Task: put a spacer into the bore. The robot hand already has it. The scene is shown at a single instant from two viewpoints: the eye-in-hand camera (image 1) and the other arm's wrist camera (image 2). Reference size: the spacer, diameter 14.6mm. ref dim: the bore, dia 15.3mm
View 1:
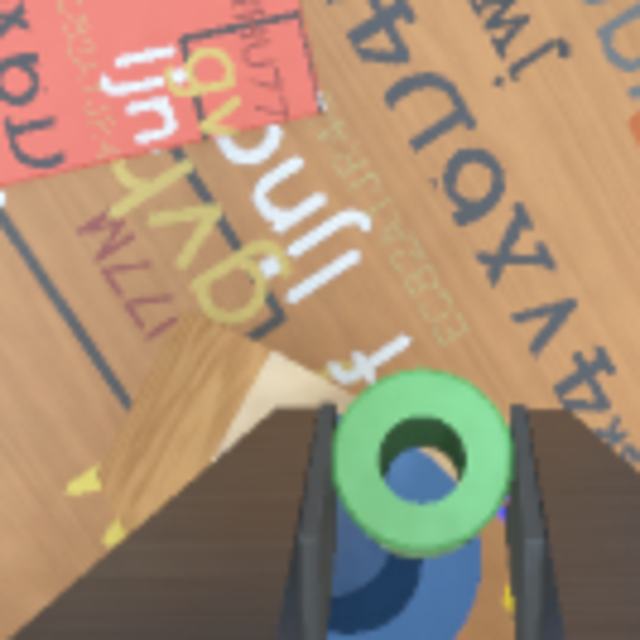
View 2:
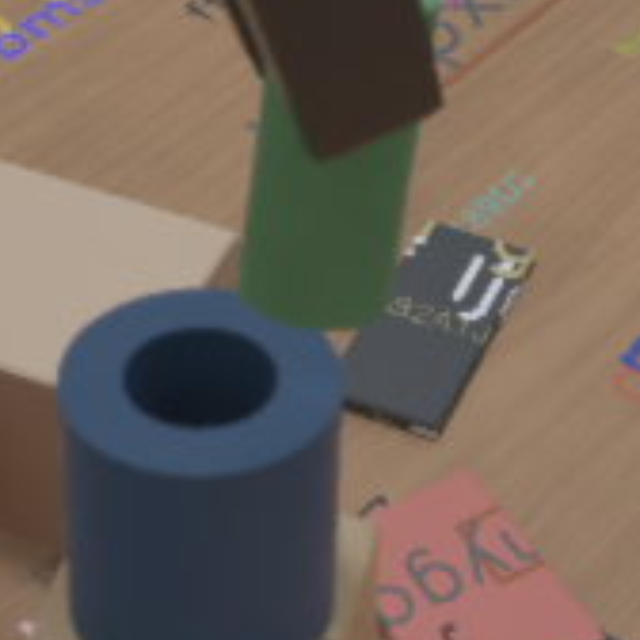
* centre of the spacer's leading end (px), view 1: (422, 483)
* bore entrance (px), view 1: (350, 562)
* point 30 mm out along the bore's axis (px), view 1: (386, 611)
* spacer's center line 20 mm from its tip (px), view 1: (422, 469)
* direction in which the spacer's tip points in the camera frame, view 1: [0.00, 0.01, 1.00]
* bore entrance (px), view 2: (200, 376)
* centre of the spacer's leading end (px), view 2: (313, 292)
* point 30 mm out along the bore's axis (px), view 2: (198, 123)
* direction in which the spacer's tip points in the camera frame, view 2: [-0.14, 0.90, 0.42]
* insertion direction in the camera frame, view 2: [-0.03, 0.81, 0.58]
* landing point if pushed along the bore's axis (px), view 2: (310, 397)
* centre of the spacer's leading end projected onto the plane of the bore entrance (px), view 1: (404, 471)

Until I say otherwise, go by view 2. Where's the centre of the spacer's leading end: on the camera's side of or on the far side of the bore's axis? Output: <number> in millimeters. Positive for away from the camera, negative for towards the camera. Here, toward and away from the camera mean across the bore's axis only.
-2.9

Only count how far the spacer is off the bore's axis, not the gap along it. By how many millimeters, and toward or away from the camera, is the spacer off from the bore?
2.9 mm toward the camera.

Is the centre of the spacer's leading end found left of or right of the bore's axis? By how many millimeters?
10.7 mm right

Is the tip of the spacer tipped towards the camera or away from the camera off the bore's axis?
towards

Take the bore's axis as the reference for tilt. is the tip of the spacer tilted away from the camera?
no

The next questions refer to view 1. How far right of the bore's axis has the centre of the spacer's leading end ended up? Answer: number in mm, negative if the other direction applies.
5.7

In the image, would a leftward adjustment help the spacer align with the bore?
Yes
